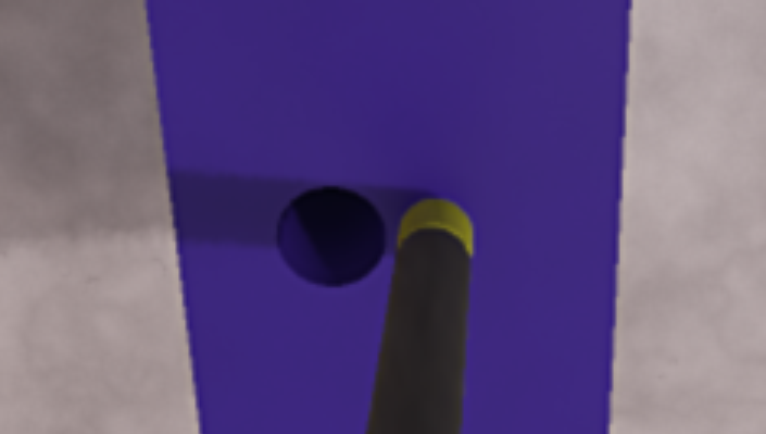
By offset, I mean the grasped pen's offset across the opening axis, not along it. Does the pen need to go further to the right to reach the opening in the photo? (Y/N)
N

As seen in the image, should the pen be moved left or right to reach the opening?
Left

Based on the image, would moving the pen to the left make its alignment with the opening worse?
No

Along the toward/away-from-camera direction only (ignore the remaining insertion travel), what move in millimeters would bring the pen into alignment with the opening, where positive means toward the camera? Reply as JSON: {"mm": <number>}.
{"mm": -2}

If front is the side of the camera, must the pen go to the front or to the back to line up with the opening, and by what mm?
To the back, 2 mm.

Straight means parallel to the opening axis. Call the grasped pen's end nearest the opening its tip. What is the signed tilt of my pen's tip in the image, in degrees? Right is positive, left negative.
4.3°

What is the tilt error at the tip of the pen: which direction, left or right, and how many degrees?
Right, 4.3°

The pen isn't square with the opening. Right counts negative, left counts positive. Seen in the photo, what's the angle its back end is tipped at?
4.3°

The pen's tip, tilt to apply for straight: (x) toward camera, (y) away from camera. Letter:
x

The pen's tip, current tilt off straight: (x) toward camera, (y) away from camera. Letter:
y

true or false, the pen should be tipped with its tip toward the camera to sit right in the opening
true
